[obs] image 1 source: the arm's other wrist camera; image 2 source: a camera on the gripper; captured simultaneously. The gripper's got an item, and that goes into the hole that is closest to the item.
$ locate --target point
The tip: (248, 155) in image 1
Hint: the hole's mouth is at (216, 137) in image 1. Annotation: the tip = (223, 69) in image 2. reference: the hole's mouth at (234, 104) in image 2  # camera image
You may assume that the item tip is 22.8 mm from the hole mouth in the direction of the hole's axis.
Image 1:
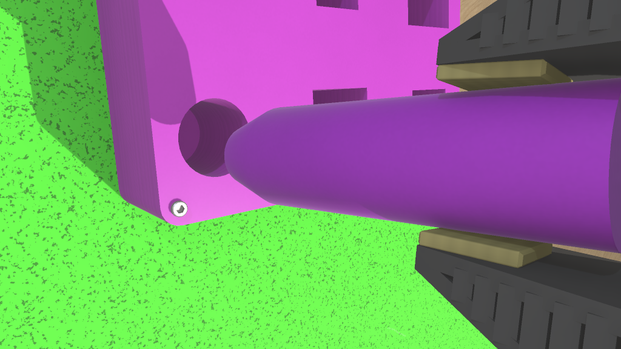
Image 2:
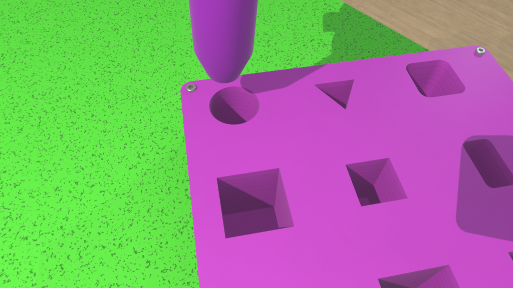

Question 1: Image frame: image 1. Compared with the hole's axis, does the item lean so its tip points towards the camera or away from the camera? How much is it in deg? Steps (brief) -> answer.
Tip at (248, 155)
50 mm back along its center line: (402, 159)
If it were straight, that would be at (382, 174)
The difference has a component of 20.2 px away from the camera
At about 3.46 px/mm, that's 20.2 / 3.46 = 5.8 mm
Its back end leans asin(5.8 / 50) = 7° that way, so its tip points towards the camera
Answer: 7° towards
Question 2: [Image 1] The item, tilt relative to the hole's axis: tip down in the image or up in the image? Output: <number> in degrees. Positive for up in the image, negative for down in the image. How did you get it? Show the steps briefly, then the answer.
Tip at (248, 155)
50 mm back along its center line: (402, 159)
If it were straight, that would be at (382, 174)
The difference has a component of 17.2 px up in the image
At about 5.16 px/mm, that's 17.2 / 5.16 = 3.3 mm
Its back end leans asin(3.3 / 50) = 4° that way, so its tip points down in the image
Answer: -4
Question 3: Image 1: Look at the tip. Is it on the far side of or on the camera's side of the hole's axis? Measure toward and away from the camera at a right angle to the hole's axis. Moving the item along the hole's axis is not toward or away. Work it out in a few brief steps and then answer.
Image 1: tip at (248, 155), hole at (216, 137)
Image 2: tip at (223, 69), hole at (234, 104)
Let g be the gap along the axis, d the offset away from image 1's camera, and s the offset downward in image 1
s ≈ 4.0 mm
In image 1 it looks 9.0 mm out along the axis: 0.45 g + 0.89 d - 0.03 s = 9.0
In image 2 it looks 16.1 mm out along the axis: 0.65 g - 0.75 d + 0.08 s = 16.1
Solving: g = 22.8 mm, d = -1.3 mm
Answer: camera's side
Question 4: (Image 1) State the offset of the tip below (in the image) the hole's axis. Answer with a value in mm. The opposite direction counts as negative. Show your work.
Tip at (248, 155), hole at (216, 137)
Gap along the axis ≈ 22.8 mm
Pushed straight in, it lands at (211, 150)
Its miss has a component of 12.7 px down in the image
Scale that way ≈ 3.17 px/mm
Offset = 12.7 / 3.17 = 4.0 mm
Answer: +4.0
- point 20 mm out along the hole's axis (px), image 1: (248, 141)
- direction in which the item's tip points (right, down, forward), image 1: [-0.71, -0.05, 0.70]
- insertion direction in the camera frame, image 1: [-0.62, -0.11, 0.78]
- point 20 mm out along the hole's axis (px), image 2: (232, 75)
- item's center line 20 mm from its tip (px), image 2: (223, 37)
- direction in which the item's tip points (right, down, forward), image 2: [-0.07, 0.47, 0.88]
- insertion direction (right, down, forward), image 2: [-0.01, 0.57, 0.82]
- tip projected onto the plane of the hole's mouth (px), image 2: (226, 102)
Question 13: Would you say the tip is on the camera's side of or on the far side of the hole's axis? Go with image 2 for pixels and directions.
far side
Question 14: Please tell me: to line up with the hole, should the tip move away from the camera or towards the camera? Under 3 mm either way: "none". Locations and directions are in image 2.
none
